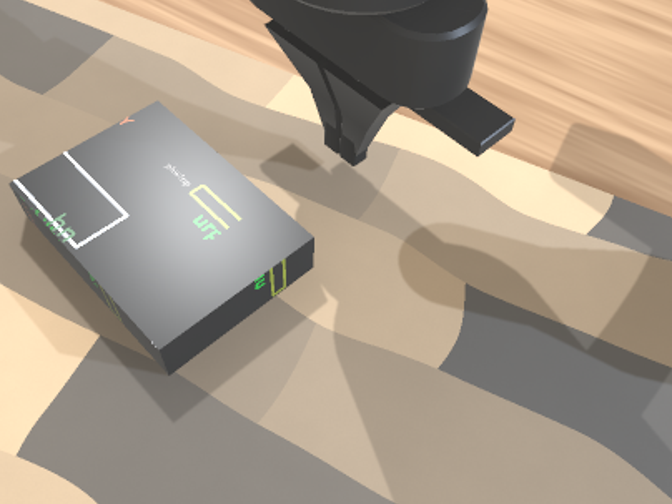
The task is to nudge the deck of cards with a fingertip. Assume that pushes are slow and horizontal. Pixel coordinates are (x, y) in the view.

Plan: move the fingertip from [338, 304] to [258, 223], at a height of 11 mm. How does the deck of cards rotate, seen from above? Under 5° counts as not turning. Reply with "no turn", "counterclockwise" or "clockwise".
counterclockwise
